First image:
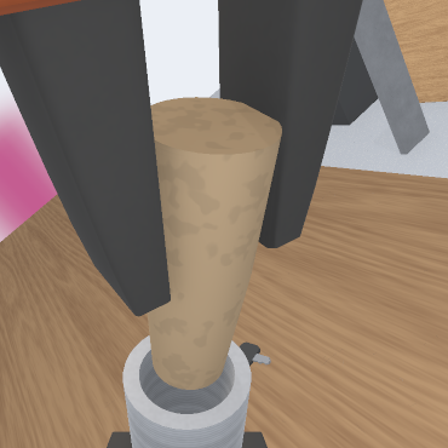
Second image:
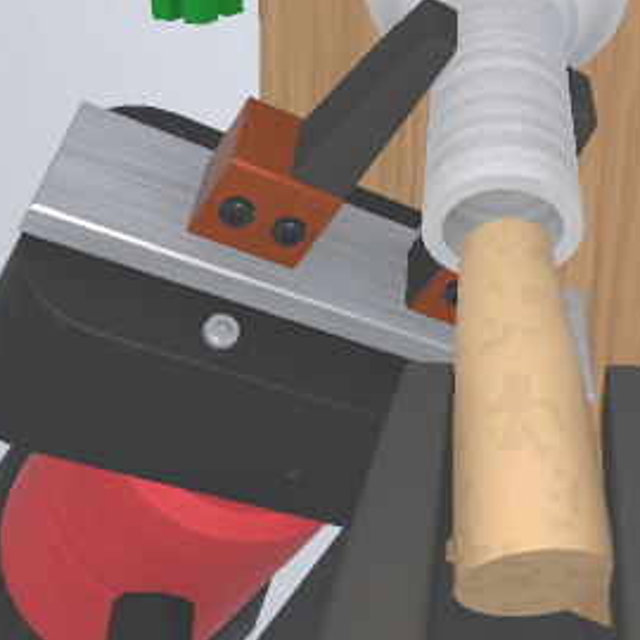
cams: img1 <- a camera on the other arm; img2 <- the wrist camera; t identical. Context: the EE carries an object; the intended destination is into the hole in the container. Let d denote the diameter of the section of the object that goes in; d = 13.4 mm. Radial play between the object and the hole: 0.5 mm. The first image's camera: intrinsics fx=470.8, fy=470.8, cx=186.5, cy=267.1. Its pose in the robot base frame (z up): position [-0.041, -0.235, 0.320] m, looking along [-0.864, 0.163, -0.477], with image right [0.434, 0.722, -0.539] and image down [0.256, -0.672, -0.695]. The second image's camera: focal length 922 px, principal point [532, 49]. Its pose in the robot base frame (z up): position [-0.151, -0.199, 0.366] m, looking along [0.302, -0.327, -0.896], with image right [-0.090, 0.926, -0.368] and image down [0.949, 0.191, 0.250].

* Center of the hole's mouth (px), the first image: [187, 372]
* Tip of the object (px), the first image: [188, 359]
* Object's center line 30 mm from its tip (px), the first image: [205, 175]
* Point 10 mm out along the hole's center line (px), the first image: [187, 325]
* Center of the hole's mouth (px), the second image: [502, 231]
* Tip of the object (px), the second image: [505, 248]
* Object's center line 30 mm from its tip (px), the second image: [530, 515]
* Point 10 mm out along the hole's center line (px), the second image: [504, 302]
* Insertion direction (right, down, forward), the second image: [-0.04, -0.63, 0.78]
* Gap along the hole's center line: 2.6 mm
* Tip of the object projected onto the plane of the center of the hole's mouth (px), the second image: [505, 230]
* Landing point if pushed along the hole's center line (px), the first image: [188, 371]
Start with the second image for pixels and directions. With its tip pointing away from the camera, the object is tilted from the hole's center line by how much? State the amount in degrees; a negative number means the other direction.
-1
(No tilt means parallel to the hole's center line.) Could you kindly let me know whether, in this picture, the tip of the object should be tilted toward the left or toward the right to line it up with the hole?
The tip should be tilted toward the right.
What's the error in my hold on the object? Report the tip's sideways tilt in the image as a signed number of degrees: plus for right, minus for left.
-3°
